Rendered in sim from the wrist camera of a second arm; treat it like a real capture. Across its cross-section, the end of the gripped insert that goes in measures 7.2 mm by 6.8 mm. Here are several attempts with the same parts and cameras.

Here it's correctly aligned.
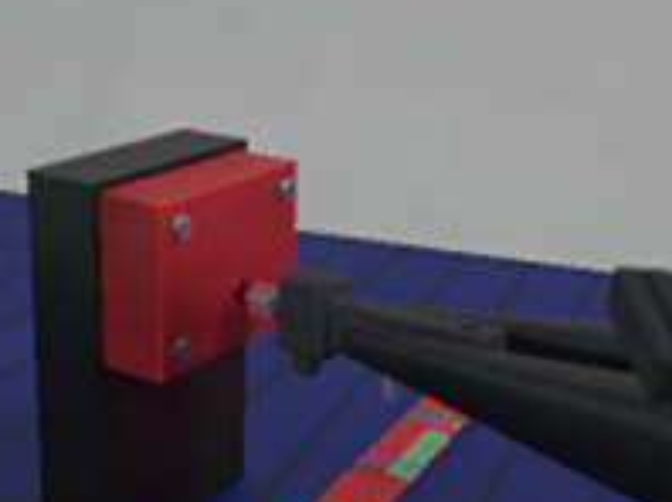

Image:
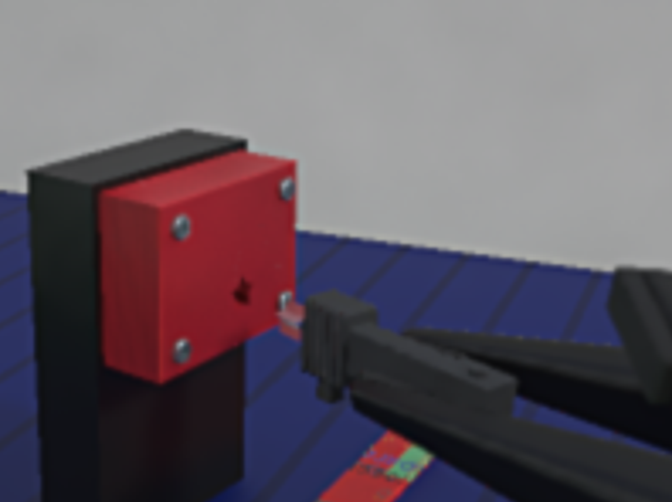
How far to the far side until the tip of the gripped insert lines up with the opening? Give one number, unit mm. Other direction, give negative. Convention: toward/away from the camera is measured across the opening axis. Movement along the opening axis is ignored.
-3.5

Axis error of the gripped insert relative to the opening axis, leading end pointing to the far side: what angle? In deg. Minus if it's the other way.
10.9
